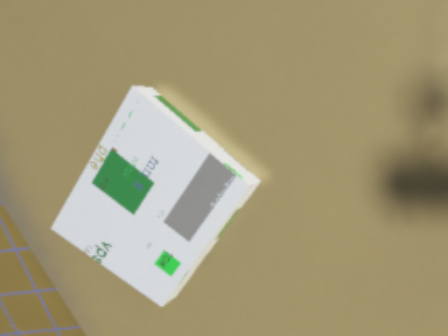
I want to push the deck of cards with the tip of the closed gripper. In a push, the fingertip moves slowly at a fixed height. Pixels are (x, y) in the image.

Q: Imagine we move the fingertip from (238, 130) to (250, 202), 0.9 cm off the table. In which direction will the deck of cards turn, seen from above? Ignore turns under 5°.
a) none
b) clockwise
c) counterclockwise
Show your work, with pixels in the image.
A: In the image, it goes mostly down.
The center of mass is at (157, 204).
The push's line passes right of the center of mass.
Pushing down, right of the center of mass, turns it clockwise.
Answer: b
